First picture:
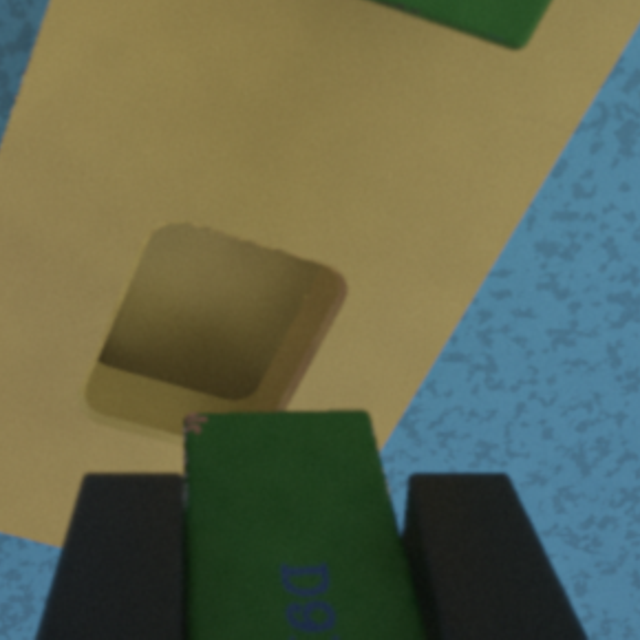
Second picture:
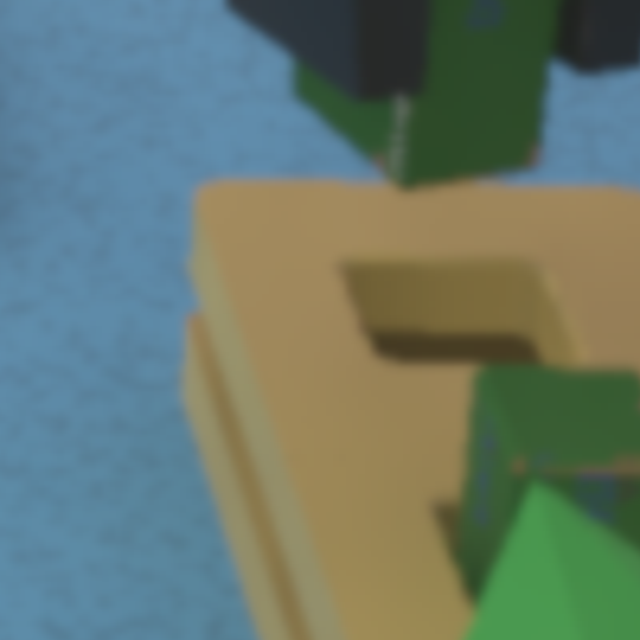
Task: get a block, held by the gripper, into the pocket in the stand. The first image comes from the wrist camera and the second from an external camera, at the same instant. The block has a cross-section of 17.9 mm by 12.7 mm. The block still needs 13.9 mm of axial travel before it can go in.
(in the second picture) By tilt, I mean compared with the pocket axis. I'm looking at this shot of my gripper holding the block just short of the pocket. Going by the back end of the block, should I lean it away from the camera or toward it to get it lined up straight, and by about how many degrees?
Away from the camera, 4.7°
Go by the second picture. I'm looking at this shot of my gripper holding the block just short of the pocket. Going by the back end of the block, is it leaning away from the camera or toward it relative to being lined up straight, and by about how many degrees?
Toward the camera, 4.7°
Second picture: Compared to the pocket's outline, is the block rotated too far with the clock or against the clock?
against
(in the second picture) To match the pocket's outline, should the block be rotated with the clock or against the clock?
with
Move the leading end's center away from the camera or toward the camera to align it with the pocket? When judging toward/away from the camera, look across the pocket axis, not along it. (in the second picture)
Away
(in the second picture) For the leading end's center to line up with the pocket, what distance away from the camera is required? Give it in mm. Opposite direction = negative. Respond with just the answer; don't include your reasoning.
1.0
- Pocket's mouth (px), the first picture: (208, 347)
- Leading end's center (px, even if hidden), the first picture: (273, 505)
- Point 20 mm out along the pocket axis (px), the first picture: (209, 568)
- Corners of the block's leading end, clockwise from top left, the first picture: (194, 413), (357, 410), (346, 589), (195, 593)
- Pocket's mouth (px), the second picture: (460, 309)
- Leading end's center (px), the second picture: (413, 136)
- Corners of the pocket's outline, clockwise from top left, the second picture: (338, 255), (537, 259), (586, 364), (380, 361)
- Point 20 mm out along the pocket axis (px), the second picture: (482, 60)
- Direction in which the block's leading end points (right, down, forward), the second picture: [-0.10, 0.78, 0.62]
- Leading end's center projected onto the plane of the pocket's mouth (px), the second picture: (400, 308)
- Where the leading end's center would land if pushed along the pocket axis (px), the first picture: (263, 362)
